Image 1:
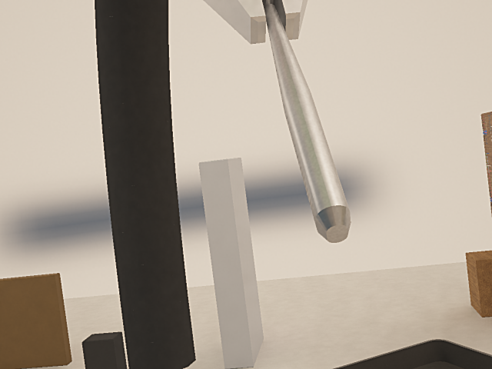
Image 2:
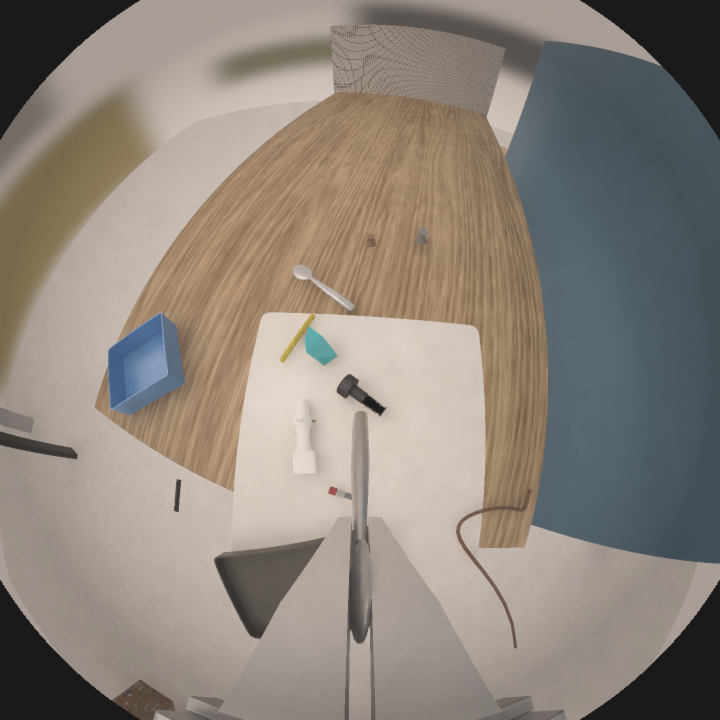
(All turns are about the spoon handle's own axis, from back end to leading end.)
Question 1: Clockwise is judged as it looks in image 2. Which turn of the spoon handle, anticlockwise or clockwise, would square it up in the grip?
anticlockwise
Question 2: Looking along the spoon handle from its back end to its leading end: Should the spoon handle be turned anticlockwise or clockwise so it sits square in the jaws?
anticlockwise
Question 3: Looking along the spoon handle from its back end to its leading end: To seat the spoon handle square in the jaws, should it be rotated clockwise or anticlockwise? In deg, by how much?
anticlockwise, 10 deg
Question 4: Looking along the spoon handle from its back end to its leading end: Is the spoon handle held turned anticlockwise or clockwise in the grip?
clockwise
